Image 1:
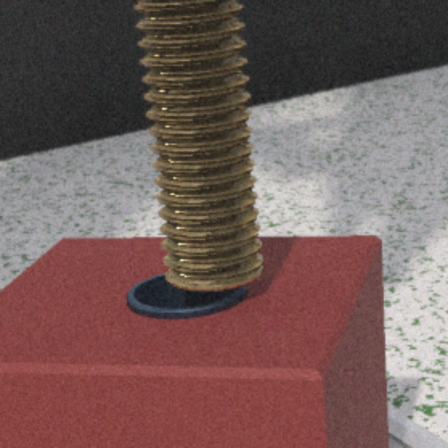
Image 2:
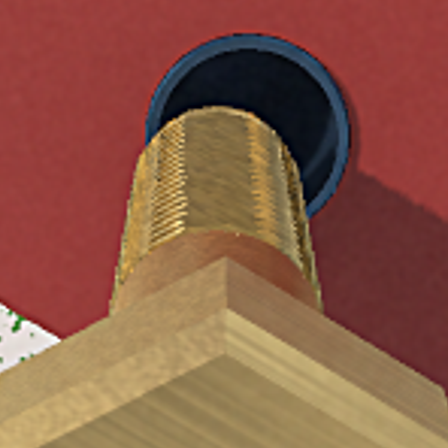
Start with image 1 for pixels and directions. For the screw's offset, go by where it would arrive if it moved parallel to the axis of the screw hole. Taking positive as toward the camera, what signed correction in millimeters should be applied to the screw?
-2.3 mm
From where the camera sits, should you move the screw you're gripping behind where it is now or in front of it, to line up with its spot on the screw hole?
Behind
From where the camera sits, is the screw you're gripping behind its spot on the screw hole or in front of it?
In front
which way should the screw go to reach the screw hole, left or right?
left
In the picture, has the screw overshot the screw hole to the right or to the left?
It has overshot to the right.
